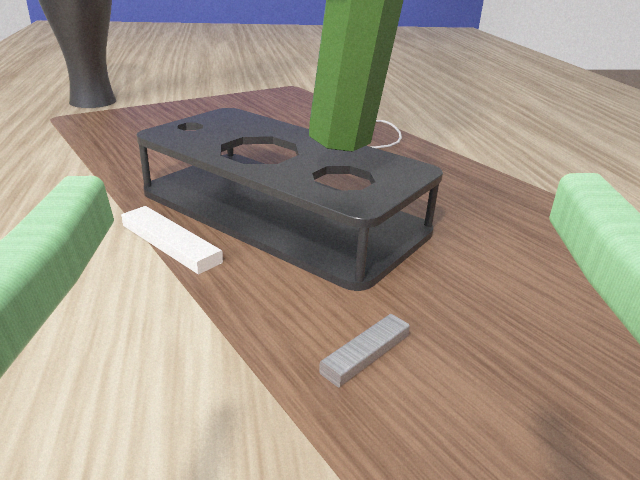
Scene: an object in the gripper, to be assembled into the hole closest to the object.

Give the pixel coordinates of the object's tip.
(339, 134)
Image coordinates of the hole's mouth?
(343, 177)
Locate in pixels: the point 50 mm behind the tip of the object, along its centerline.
(355, 45)
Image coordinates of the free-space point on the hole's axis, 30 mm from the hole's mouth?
(347, 125)
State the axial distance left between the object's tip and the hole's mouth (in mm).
23.9 mm
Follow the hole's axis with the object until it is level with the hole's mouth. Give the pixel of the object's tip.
(336, 175)
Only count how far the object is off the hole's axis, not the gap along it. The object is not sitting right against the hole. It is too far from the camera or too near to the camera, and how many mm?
Too far from the camera, by 2.8 mm.
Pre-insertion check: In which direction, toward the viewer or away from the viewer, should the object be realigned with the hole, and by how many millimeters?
Toward the viewer, 2.8 mm
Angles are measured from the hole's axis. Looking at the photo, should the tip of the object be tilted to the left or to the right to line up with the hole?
To the right.
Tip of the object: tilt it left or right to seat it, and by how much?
Right by 6°
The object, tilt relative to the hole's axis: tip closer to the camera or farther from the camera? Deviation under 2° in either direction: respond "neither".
Farther
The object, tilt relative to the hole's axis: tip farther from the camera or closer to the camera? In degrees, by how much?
Farther, 12°
